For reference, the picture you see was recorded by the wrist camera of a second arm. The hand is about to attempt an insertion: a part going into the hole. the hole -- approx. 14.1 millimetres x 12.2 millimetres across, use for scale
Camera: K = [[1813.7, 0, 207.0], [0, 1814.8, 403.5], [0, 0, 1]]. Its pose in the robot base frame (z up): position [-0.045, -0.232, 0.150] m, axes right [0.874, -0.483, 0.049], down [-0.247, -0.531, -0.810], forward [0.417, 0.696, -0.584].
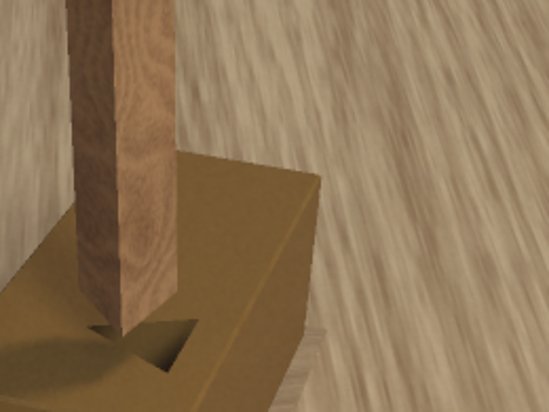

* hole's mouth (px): (150, 339)
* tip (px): (126, 307)
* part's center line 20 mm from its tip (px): (121, 151)
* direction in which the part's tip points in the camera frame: [0.00, 0.81, 0.58]
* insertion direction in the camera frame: [-0.07, 0.85, 0.51]
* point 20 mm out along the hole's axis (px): (160, 183)
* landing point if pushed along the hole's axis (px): (123, 349)
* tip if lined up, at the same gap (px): (153, 297)
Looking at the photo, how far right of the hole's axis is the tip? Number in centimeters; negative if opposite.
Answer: -0.31
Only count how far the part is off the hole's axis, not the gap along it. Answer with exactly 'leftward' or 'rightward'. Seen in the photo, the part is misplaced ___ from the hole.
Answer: leftward
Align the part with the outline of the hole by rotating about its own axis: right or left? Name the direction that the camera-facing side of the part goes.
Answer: right
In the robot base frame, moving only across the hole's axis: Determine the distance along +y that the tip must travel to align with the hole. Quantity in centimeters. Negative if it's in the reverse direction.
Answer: +0.11
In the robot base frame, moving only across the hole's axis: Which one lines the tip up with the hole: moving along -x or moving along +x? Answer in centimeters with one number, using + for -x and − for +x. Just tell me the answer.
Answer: -0.41
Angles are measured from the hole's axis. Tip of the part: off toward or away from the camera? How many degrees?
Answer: Away, 4°
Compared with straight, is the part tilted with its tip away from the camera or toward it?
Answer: It's tilted with its tip away from the camera.
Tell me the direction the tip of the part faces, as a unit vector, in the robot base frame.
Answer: [0.04, -0.03, -1.00]
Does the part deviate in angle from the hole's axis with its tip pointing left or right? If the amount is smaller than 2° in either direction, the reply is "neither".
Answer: right
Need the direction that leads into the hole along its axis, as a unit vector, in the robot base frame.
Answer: [-0.06, -0.06, -1.00]
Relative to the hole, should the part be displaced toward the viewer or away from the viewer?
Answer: Away from the viewer
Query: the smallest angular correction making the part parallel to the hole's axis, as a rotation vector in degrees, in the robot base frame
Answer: [-2, 6, 0]
